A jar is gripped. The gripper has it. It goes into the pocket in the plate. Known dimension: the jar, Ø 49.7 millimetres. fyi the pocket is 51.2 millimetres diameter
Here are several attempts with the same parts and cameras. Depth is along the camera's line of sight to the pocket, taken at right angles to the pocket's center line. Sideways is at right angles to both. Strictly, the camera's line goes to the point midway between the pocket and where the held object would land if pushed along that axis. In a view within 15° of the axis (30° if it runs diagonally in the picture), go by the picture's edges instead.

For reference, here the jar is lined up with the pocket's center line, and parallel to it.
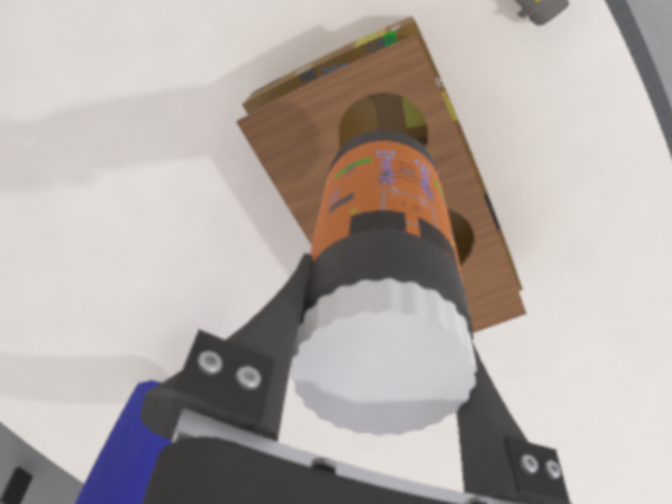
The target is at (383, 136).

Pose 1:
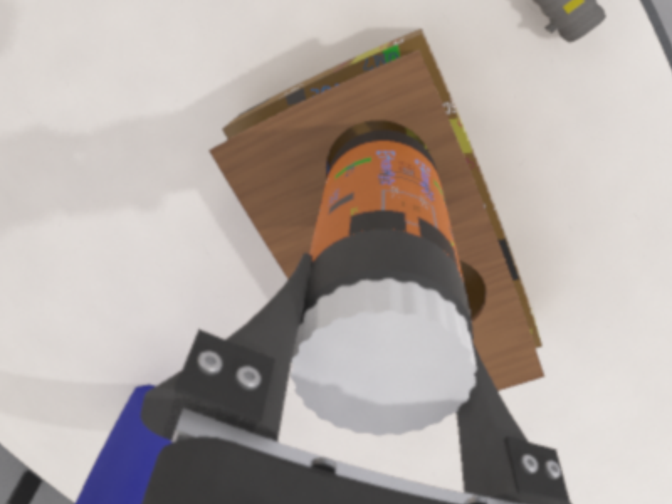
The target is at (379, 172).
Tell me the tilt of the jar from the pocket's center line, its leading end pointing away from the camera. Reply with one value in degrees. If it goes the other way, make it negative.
-1

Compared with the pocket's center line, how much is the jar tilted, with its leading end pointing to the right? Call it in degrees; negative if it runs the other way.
-4

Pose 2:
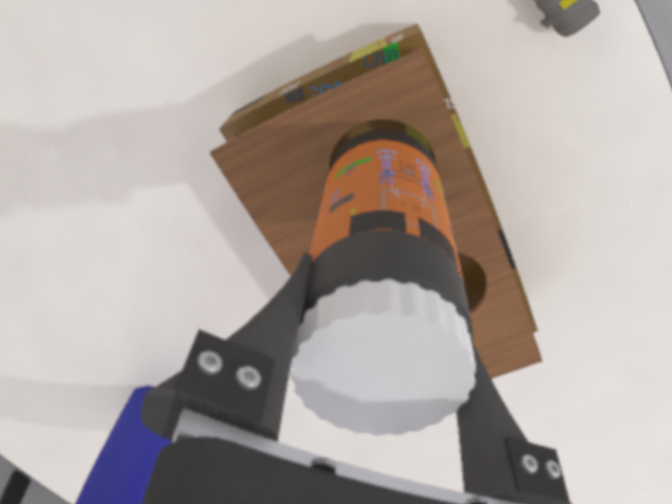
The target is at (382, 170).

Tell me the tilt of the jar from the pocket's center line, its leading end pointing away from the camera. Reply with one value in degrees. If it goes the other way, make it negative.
0

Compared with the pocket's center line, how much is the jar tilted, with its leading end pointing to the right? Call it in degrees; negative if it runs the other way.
0

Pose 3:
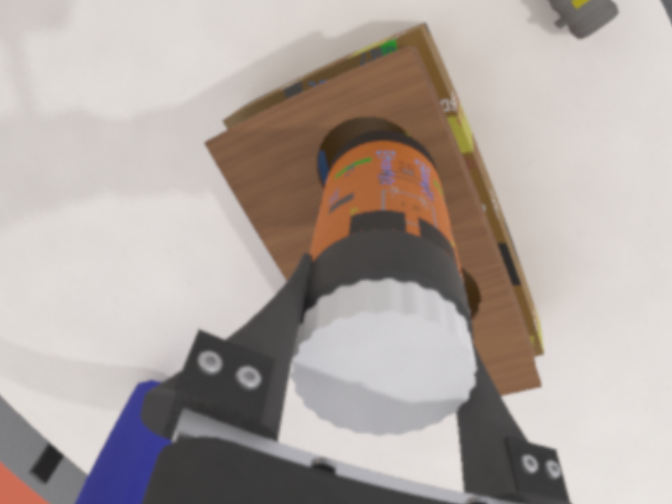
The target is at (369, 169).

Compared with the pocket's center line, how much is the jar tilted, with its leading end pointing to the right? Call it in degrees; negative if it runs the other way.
-9

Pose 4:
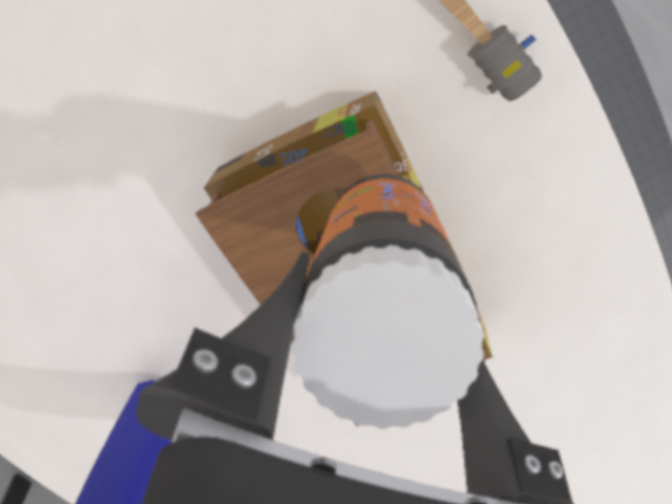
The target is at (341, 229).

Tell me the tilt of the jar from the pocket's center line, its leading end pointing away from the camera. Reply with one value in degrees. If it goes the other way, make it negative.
15

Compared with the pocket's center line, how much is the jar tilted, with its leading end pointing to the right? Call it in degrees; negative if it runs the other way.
1

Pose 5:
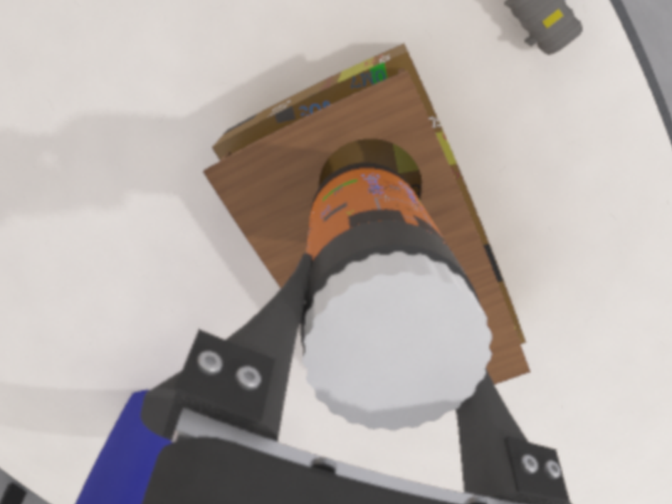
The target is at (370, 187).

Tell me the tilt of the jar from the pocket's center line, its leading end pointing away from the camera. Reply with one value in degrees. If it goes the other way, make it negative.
10

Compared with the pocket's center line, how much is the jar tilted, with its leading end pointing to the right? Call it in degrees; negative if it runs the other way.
-5

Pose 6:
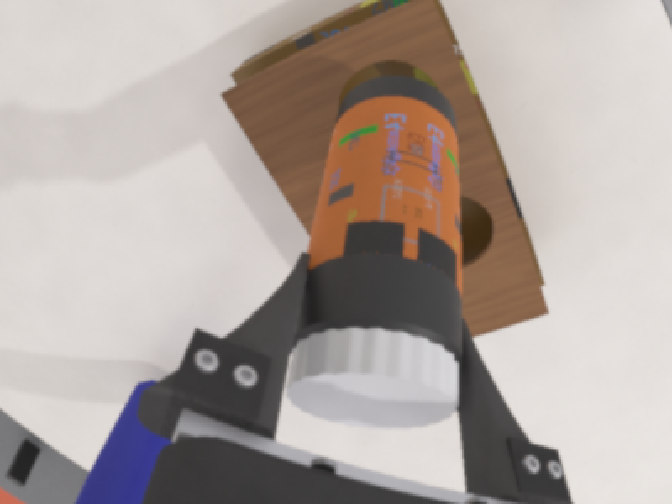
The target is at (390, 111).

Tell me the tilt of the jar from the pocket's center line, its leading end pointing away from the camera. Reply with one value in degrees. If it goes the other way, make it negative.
-17

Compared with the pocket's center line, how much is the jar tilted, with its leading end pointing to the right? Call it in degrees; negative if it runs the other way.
2

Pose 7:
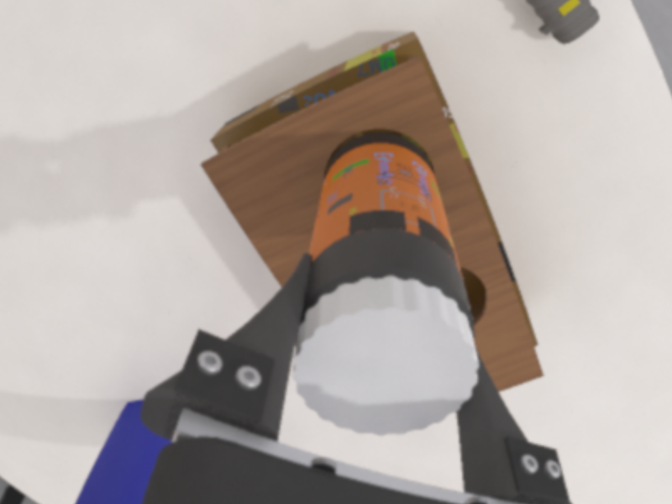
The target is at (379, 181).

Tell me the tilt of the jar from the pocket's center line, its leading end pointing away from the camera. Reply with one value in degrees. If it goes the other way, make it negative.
0

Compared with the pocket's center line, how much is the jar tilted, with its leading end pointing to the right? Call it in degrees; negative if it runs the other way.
0
